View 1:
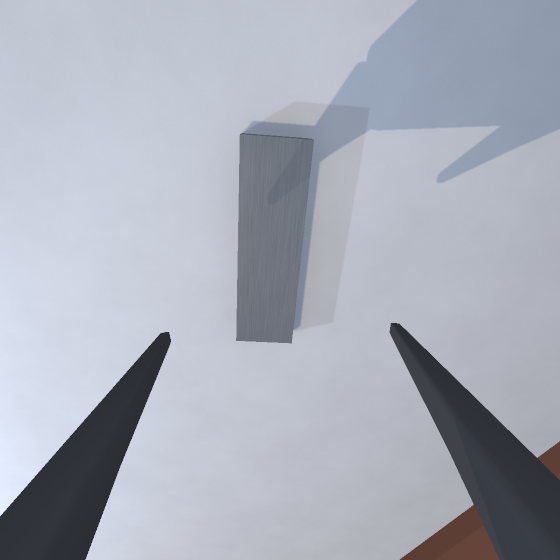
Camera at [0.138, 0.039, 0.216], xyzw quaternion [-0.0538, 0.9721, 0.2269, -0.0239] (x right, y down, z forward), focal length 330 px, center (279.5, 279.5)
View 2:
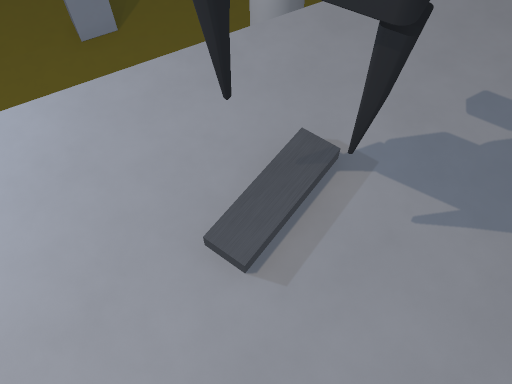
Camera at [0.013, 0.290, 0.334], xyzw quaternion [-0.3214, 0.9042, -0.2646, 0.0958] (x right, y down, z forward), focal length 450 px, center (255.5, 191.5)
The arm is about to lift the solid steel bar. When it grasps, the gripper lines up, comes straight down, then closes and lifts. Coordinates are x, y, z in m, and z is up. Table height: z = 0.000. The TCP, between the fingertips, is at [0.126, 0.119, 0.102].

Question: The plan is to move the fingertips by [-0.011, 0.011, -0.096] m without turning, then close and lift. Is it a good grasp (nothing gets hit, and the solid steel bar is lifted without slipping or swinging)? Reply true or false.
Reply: true

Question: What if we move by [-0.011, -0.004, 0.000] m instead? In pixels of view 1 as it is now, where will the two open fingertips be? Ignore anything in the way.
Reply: [197, 331] and [418, 323]

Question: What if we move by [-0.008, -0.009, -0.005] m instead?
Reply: [193, 314] and [411, 306]
